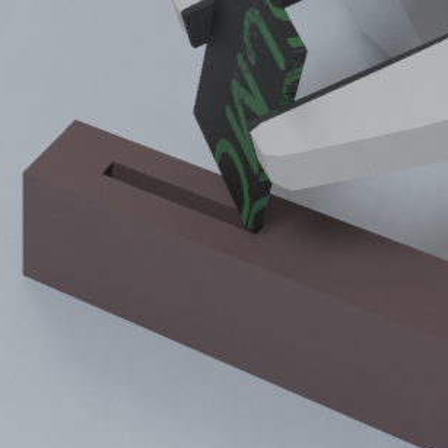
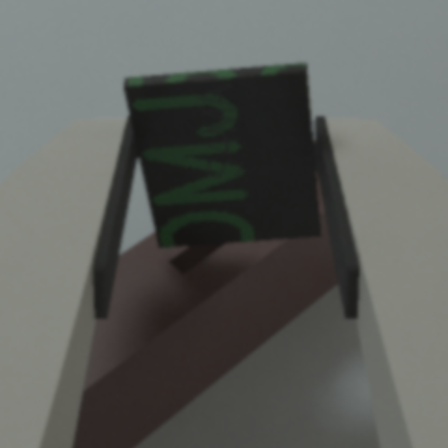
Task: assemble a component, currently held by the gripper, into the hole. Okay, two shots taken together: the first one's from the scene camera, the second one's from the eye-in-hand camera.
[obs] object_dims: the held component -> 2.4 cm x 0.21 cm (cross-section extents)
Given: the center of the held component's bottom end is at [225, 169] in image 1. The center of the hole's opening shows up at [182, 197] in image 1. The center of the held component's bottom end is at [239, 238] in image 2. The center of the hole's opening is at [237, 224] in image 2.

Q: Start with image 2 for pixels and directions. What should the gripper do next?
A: Tilt the component's top 6° right, pivoting on its bottom. Roll it 43° counterclockwise, as seen from its top. Shift the component 6.2 mm away from the camera. Then guide it straight in.
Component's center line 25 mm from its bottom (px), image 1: [256, 32]
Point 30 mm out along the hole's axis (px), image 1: [200, 21]
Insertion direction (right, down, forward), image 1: [0.02, 0.69, 0.72]
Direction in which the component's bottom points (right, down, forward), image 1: [-0.04, 0.62, 0.78]
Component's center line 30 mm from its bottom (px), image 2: [216, 85]
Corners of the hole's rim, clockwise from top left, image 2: [167, 261], [286, 178], [302, 189], [182, 274]
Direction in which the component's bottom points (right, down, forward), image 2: [0.11, 0.78, 0.61]
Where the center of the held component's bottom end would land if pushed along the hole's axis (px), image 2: [239, 255]
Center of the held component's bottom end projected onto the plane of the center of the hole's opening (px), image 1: [222, 188]
